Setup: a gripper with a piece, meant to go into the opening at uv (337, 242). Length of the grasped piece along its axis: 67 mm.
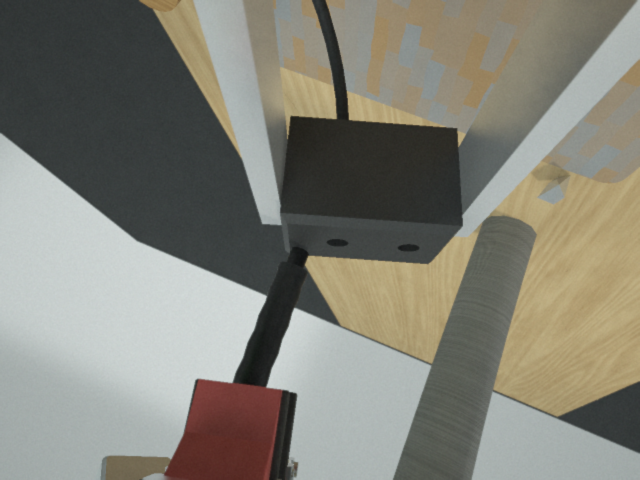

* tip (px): (300, 251)
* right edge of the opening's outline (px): (348, 243)
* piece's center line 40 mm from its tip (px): (253, 373)
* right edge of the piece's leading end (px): (309, 253)
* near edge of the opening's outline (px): (338, 239)
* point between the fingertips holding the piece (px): (252, 386)
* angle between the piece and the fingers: 12°
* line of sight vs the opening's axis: 69°
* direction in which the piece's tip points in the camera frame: [0.32, -0.87, 0.38]
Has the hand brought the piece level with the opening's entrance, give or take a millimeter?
yes
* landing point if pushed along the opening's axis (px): (300, 248)
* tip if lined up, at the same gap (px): (337, 245)
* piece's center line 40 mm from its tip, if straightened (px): (288, 381)
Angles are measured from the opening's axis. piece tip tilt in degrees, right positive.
15
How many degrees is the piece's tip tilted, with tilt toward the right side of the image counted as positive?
15°
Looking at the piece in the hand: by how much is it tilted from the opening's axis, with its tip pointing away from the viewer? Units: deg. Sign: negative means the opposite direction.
2
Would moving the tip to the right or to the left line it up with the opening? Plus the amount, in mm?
right, 11.5 mm
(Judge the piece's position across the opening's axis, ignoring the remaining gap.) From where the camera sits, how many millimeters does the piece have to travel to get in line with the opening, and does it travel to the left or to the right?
11.5 mm, to the right
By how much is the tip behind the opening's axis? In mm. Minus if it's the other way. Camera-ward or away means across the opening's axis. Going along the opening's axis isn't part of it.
7.5
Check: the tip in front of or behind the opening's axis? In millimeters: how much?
behind, 7.5 mm
